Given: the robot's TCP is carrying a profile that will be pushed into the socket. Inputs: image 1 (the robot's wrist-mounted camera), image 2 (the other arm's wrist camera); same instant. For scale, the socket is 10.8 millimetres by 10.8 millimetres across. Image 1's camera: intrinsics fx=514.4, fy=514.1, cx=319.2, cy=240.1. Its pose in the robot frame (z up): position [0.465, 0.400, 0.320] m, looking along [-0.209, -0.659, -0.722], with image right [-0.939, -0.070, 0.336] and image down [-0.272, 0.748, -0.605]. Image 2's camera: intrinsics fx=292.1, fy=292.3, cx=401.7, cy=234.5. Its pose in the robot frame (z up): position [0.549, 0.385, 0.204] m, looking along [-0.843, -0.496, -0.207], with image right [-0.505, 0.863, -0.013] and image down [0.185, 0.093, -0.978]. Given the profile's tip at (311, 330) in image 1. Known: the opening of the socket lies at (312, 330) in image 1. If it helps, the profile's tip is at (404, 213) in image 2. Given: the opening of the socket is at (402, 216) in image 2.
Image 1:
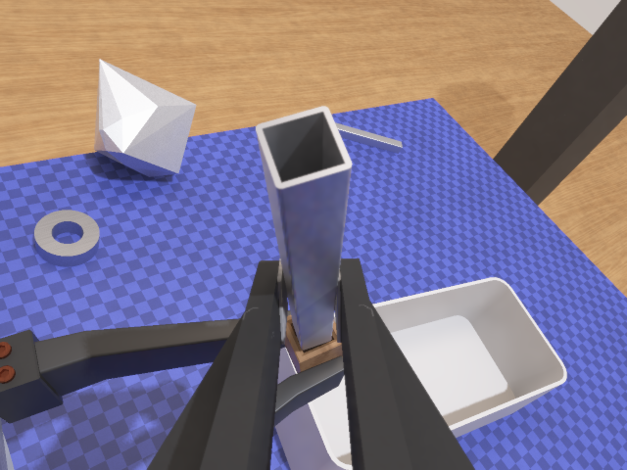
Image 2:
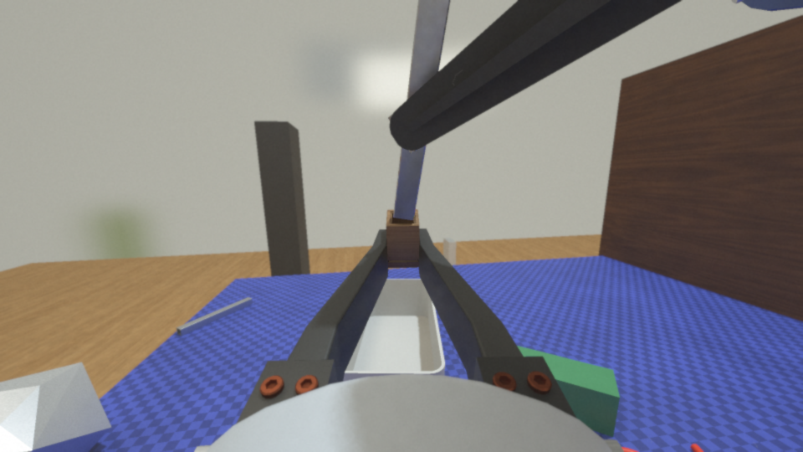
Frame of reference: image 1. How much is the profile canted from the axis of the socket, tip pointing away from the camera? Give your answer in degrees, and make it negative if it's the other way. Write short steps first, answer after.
If it were straight, the profile would be seen about 21° from end-on
It's seen about 13° from end-on
Its back end leans 21 - 13 = 8° closer to the camera, so its tip points farther from the camera
Answer: 8

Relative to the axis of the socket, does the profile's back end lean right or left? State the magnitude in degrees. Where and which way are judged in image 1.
0 deg

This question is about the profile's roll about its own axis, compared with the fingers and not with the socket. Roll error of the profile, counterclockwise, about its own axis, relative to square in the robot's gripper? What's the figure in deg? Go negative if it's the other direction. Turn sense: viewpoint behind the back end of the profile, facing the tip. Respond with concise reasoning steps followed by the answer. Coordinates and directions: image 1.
Across its tip, its midline runs from (296, 335) to (326, 325)
Square in the fingers, that would run from (296, 330) to (327, 330)
So it's rolled about 18° counterclockwise
Answer: 18

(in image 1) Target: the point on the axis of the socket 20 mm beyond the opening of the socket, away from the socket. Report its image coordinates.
(310, 305)

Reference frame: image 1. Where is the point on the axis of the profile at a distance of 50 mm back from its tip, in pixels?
(309, 281)

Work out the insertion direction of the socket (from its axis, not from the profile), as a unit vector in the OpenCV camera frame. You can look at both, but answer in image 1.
[0.01, 0.51, 0.86]

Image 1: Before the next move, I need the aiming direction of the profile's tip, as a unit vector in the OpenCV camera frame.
[0.00, 0.39, 0.92]

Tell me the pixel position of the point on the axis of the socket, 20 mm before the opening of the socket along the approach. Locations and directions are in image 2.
(402, 179)

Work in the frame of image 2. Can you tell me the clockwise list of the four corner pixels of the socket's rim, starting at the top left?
(392, 211), (413, 211), (414, 222), (391, 222)

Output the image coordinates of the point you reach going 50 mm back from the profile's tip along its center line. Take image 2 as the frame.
(419, 104)

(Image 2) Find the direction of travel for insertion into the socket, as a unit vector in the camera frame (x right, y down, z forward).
[0.02, 0.83, 0.56]

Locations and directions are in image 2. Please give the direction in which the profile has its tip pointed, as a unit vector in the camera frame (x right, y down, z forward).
[-0.12, 0.80, 0.59]

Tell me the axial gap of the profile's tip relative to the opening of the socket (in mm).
2.2 mm

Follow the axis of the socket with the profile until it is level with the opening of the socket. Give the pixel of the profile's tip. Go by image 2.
(404, 217)

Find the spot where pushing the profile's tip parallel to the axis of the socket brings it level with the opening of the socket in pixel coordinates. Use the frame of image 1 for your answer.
(312, 333)
